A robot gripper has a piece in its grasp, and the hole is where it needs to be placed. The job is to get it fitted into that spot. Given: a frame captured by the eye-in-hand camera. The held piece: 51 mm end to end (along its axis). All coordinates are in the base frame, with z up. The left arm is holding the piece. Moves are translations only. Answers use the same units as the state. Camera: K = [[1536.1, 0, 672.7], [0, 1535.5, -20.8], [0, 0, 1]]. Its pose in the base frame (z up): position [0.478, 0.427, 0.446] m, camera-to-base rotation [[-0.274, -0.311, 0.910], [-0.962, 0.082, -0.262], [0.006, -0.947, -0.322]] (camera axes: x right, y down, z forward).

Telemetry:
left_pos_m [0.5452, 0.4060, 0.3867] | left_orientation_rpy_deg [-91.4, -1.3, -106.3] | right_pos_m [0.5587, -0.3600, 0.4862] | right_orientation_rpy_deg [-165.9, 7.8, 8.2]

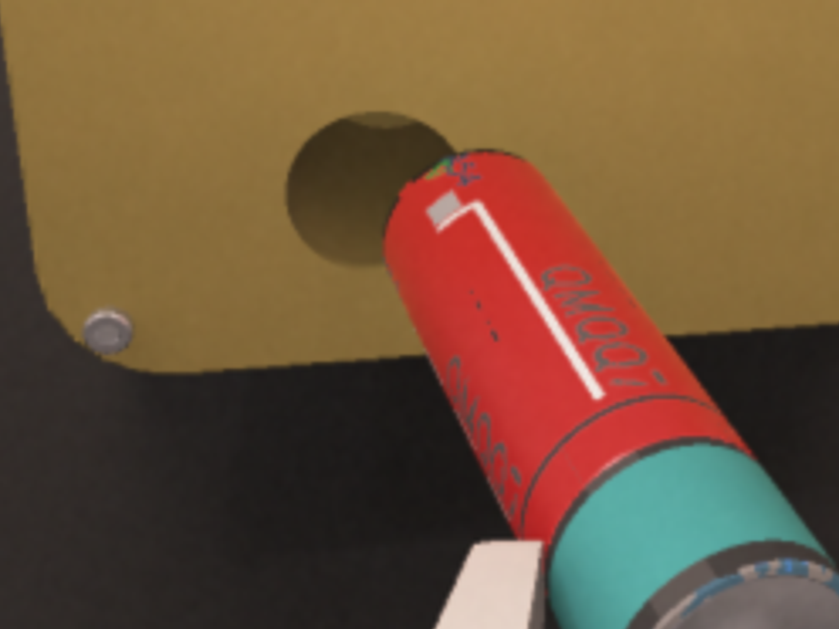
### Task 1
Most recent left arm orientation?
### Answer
[-91.4, -1.3, -106.3]
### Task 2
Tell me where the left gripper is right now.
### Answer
[0.5452, 0.4060, 0.3867]
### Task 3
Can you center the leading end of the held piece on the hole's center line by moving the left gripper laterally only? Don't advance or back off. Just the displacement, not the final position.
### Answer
[0.0010, 0.0076, -0.0020]
